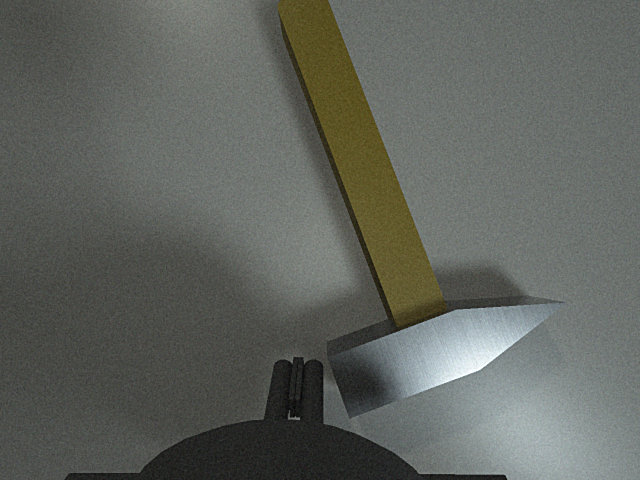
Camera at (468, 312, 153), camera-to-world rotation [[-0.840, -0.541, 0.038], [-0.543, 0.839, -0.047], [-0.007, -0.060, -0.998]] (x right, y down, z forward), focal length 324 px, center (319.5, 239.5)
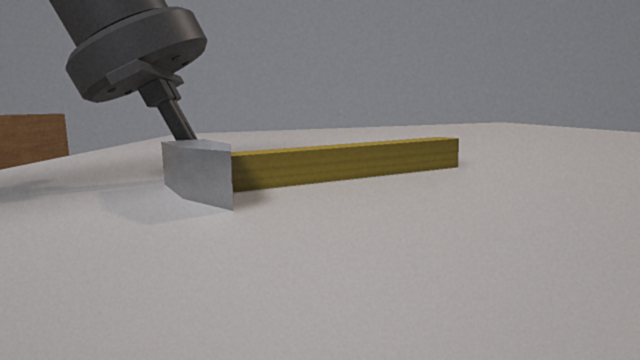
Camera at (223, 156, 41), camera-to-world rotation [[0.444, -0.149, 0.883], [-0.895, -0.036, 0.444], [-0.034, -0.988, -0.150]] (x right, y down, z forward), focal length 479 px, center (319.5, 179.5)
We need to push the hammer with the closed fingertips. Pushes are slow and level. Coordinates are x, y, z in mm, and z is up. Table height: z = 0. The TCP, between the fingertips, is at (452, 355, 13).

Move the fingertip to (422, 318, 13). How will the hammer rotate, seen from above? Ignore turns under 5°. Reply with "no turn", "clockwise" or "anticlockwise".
no turn

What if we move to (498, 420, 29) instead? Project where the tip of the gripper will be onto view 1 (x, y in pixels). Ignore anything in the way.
(95, 462)

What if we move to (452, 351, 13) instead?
(304, 357)

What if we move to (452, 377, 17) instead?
(268, 415)
